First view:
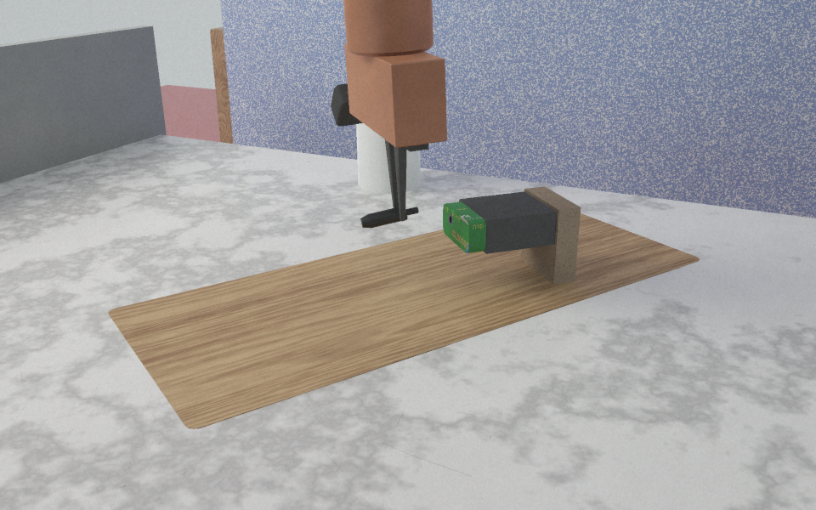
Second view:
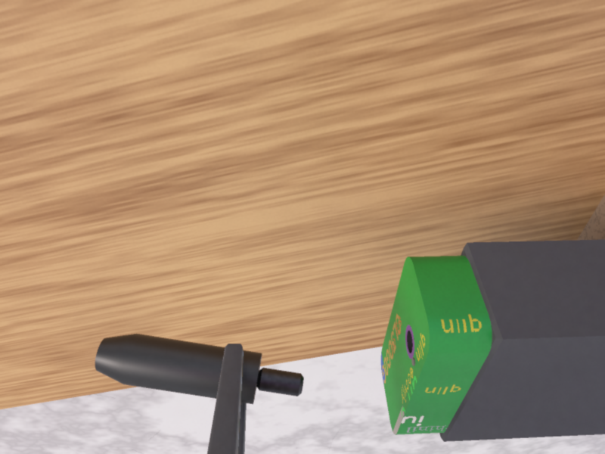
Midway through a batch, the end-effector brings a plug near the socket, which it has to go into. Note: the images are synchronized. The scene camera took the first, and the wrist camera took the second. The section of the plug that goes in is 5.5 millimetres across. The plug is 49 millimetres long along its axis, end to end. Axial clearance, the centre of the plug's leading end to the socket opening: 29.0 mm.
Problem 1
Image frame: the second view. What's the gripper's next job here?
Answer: Tilt the plug's tail end 11 degrees down in the image, pivoting on its leading end. Move the plug 9.7 mm up in the image and 6.8 mm away from the camera. Then guide it straight in.
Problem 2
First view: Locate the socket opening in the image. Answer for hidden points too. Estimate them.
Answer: (450, 219)
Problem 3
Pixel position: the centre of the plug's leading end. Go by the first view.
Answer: (418, 209)
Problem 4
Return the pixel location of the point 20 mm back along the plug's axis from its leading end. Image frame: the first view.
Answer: (395, 215)
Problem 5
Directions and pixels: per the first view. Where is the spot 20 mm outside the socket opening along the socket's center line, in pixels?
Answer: (428, 222)
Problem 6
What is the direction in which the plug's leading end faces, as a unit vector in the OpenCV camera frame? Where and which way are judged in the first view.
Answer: [0.96, -0.23, 0.15]
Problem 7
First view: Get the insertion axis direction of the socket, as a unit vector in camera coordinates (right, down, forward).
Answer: [0.94, -0.13, 0.30]
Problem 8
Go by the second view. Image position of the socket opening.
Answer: (409, 341)
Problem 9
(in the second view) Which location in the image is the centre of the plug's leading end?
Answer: (302, 385)
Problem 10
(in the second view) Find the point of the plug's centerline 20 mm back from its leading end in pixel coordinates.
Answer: (220, 372)
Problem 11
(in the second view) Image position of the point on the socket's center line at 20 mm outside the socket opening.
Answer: (334, 344)
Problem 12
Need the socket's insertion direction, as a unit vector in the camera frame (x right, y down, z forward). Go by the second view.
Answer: [1.00, -0.02, 0.06]
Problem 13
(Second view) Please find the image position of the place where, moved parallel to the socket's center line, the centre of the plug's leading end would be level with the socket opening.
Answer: (420, 380)
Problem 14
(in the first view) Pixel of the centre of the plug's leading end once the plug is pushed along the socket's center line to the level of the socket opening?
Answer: (450, 206)
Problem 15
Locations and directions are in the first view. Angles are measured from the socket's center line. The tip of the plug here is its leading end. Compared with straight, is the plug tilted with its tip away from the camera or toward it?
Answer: It's tilted with its tip toward the camera.
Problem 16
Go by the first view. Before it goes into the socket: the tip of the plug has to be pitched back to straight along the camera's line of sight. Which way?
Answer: Away from the lens
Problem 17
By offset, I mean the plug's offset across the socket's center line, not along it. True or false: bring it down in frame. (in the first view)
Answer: True
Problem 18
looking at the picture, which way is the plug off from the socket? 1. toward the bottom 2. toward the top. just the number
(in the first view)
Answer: 2
